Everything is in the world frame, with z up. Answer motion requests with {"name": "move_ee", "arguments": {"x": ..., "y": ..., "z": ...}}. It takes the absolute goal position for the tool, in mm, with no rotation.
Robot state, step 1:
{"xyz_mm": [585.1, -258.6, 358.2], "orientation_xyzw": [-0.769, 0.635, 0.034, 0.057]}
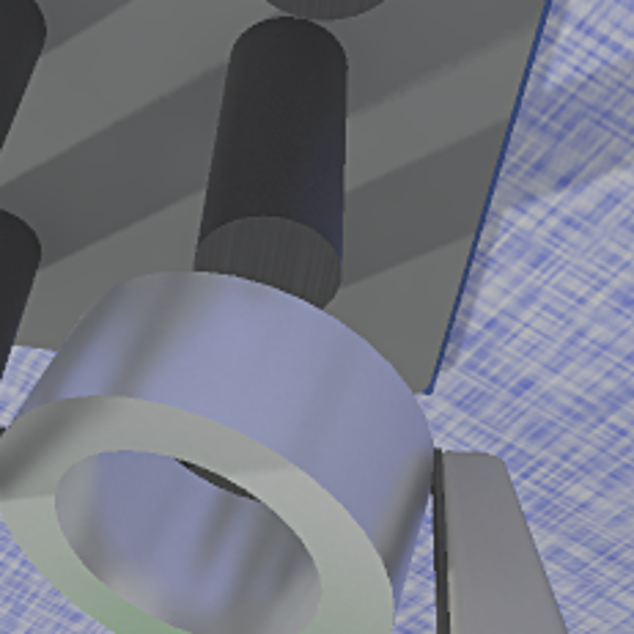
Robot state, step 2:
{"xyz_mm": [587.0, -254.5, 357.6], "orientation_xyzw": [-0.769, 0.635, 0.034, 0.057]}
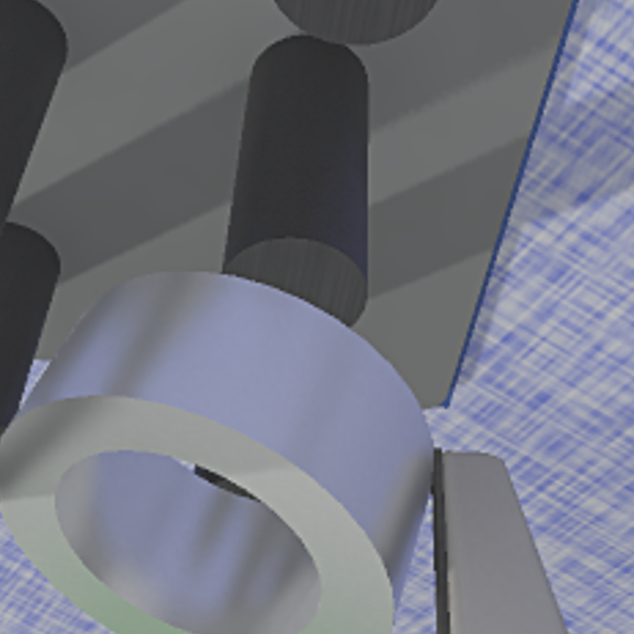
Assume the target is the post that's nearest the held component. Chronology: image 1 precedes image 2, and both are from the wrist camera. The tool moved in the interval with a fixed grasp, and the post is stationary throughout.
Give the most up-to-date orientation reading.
[-0.769, 0.635, 0.034, 0.057]
